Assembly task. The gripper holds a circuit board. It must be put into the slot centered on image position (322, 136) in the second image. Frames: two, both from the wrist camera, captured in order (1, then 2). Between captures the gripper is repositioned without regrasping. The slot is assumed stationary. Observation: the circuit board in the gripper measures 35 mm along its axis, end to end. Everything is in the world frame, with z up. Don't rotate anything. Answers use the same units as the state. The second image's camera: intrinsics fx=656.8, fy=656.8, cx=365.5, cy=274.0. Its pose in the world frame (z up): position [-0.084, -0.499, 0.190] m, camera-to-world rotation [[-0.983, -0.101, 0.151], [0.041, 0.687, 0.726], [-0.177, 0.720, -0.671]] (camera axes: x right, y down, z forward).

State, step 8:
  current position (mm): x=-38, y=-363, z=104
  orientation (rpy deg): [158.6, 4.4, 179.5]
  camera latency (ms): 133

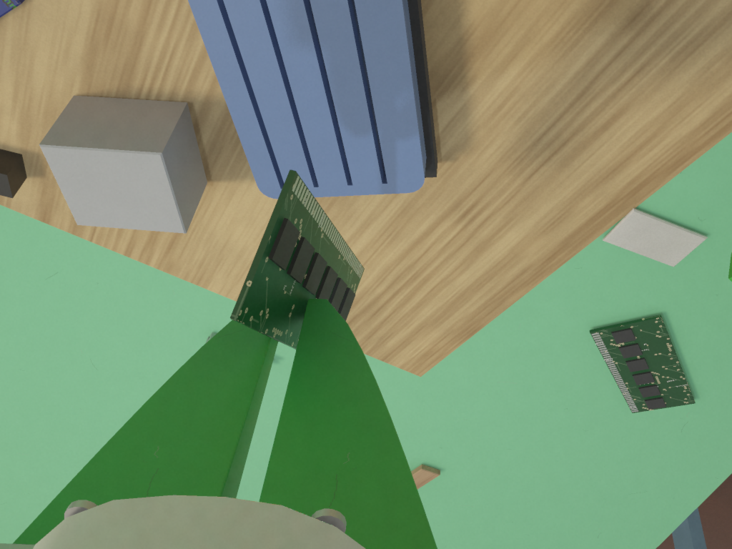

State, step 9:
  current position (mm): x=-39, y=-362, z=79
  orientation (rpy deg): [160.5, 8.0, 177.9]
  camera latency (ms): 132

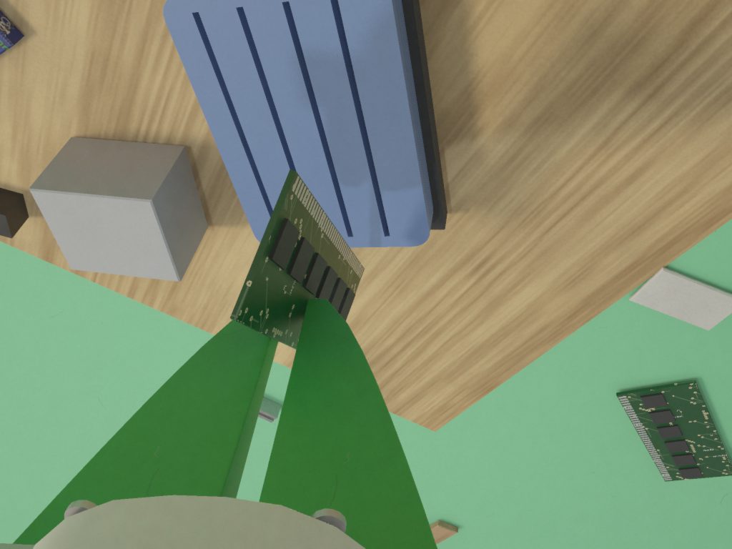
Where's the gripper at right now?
x=-39, y=-362, z=79

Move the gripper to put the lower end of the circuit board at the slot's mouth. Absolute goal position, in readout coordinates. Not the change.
x=-27, y=-366, z=42

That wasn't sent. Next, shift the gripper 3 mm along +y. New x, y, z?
x=-39, y=-359, z=79
